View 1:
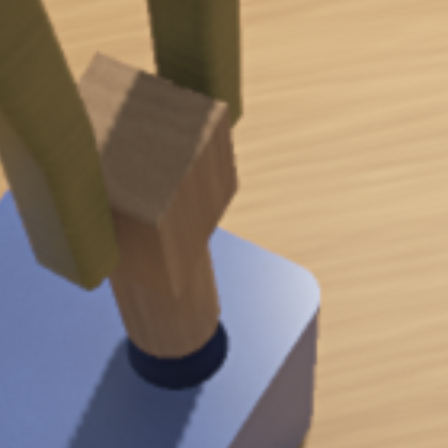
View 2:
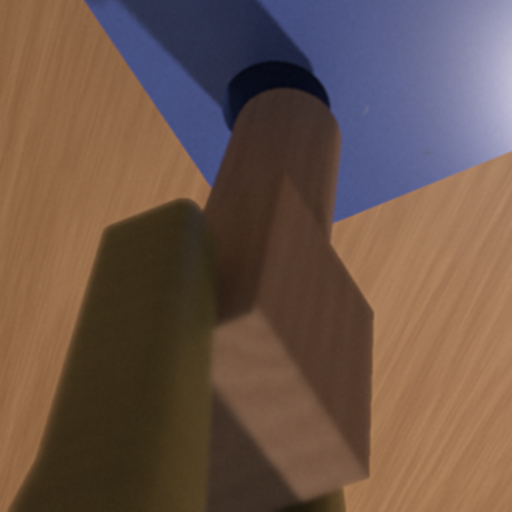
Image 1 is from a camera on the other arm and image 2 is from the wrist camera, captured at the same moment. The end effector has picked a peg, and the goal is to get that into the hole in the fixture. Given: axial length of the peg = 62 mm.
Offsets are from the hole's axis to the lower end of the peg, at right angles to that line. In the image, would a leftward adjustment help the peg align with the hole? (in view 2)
Yes

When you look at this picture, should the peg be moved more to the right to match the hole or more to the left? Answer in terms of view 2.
left

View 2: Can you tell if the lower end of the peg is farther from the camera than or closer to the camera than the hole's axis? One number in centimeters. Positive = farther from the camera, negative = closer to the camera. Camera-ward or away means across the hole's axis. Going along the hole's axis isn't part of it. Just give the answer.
0.03

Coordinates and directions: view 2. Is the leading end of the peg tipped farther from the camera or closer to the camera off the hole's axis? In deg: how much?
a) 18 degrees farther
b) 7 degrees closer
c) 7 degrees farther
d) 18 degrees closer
c

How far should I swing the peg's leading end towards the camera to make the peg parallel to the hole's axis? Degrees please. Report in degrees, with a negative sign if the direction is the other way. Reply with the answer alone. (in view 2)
7
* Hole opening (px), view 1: (177, 344)
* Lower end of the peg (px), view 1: (170, 311)
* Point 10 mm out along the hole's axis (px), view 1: (174, 315)
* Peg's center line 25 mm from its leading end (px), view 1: (155, 249)
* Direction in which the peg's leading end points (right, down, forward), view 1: [0.09, 0.36, 0.93]
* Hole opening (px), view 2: (275, 108)
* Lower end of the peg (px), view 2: (287, 138)
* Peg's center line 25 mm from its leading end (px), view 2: (267, 222)
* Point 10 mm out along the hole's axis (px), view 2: (274, 142)
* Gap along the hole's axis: 0.83 cm
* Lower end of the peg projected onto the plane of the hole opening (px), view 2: (287, 110)
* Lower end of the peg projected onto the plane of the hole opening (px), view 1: (173, 335)
